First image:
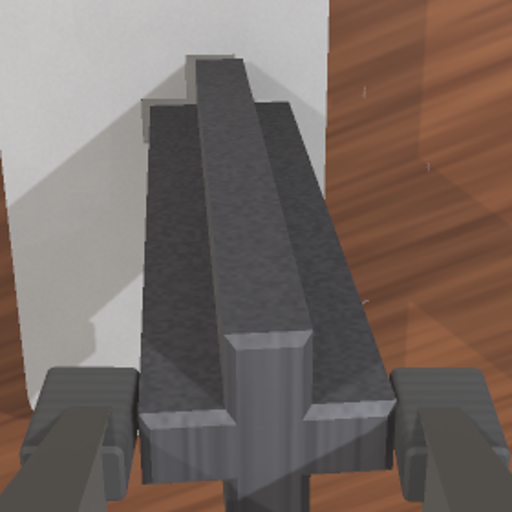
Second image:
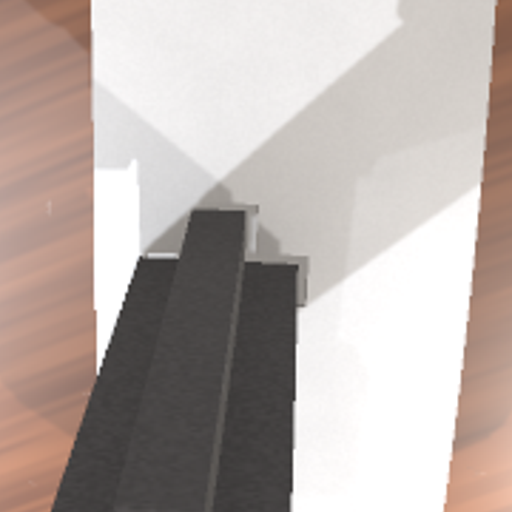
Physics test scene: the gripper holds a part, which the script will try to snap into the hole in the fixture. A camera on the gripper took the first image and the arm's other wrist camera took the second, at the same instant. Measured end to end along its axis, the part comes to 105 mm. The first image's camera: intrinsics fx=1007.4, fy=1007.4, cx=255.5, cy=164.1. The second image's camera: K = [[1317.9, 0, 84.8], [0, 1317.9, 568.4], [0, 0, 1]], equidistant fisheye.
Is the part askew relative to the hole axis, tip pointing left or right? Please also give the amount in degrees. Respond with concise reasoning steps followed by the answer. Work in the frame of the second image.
Tip at [217, 282]
50 mm back along its center line: [196, 404]
If it were straight, that would be at [229, 401]
The difference has a component of 32.9 px left
At about 6.95 px/mm, that's 32.9 / 6.95 = 4.7 mm
Its back end leans asin(4.7 / 50) = 5° that way, so its tip points right
Answer: Right, 5 degrees
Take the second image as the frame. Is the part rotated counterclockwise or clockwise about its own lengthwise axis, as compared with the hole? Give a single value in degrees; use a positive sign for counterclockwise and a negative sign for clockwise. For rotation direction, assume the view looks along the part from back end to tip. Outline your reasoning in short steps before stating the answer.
Across its tip, its midline runs from [146, 279] to [290, 286]
Matched to the hole, that would run from [146, 279] to [290, 286]
So it's rolled about 0°
Answer: 0
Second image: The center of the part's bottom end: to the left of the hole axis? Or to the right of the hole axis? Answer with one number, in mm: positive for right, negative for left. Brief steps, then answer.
Tip at [217, 282], hole at [227, 280]
Gap along the axis ≈ 1.4 mm
Pushed straight in, it lands at [217, 280]
Its miss has a component of 10.1 px left
Scale that way ≈ 5.59 px/mm
Offset = 10.1 / 5.59 = 1.8 mm
Answer: -1.8
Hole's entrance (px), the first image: [211, 121]
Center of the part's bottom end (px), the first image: [220, 123]
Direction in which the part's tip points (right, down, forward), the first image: [-0.08, -0.37, 0.92]
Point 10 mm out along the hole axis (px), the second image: [230, 299]
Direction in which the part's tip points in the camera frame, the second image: [0.15, -0.54, 0.83]
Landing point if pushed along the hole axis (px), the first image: [220, 121]
